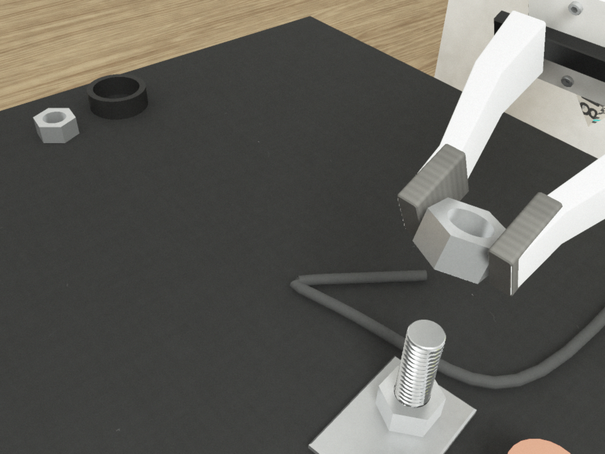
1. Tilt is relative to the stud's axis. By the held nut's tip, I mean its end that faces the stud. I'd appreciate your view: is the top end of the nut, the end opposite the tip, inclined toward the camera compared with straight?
No

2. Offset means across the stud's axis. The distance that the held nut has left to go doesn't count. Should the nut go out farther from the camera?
Yes

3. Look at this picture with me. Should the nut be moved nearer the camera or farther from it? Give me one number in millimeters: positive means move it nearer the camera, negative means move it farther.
-9.3 mm

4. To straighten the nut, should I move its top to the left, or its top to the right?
Top to the left

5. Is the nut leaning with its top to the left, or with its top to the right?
Top to the right

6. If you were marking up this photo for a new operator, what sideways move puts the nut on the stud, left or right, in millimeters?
Left, 2.5 mm

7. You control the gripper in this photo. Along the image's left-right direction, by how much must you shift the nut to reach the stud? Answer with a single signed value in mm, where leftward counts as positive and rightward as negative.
+2.5 mm

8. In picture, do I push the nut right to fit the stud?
No
